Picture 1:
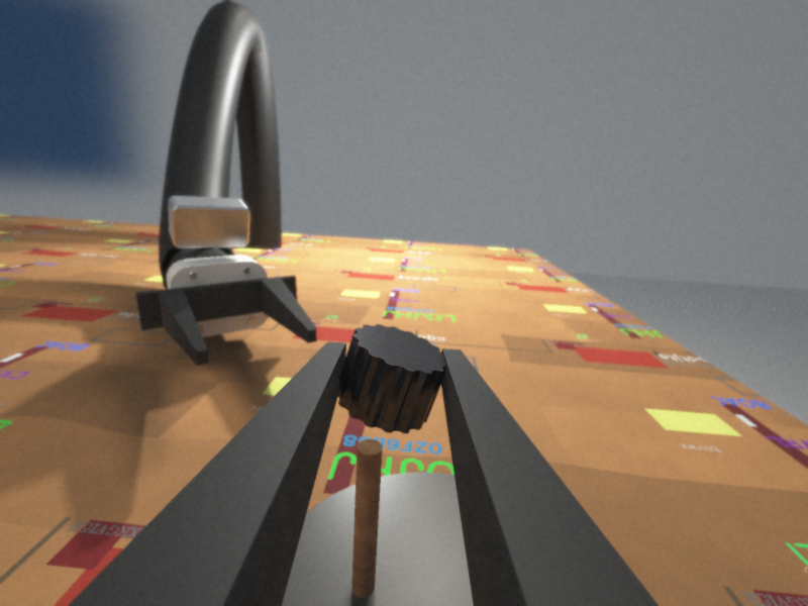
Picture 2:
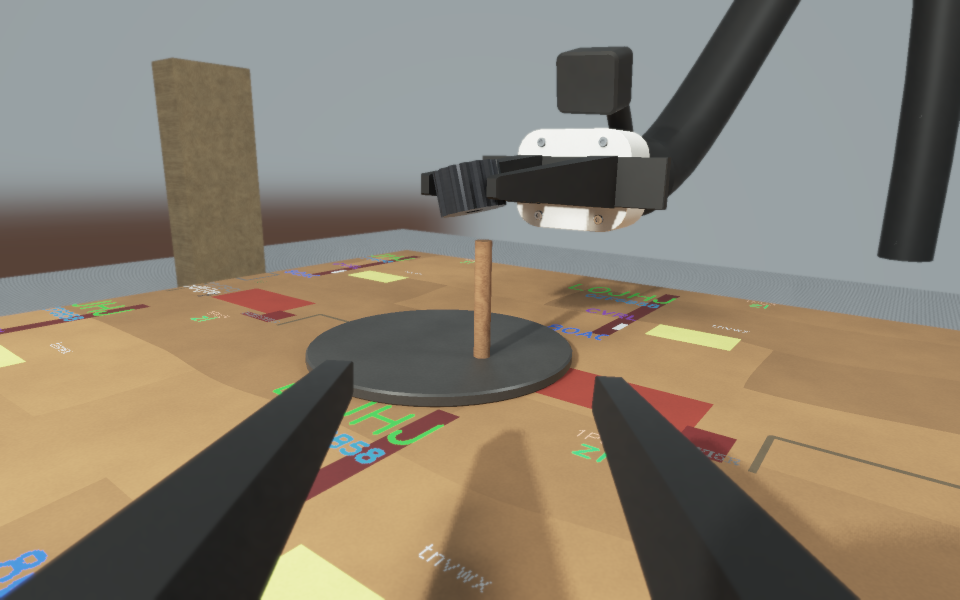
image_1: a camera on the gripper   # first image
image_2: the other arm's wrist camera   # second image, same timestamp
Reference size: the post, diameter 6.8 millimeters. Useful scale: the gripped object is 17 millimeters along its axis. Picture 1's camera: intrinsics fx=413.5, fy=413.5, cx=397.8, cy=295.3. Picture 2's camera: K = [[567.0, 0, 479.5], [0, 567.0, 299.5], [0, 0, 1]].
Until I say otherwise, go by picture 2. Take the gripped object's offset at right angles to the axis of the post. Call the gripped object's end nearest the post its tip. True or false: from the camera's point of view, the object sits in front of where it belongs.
True
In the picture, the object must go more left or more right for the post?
More right
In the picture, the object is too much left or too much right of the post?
Too much left
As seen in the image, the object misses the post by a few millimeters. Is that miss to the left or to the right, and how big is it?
To the left, 4.0 mm
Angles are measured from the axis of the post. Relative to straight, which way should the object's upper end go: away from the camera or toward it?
Its upper end should go toward the camera.
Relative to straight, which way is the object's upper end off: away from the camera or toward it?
Its upper end is off away from the camera.
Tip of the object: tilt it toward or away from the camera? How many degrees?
Away, 9°
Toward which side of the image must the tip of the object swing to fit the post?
Left
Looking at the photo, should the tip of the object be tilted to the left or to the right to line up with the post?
To the left.
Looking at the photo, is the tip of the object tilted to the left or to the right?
To the right.
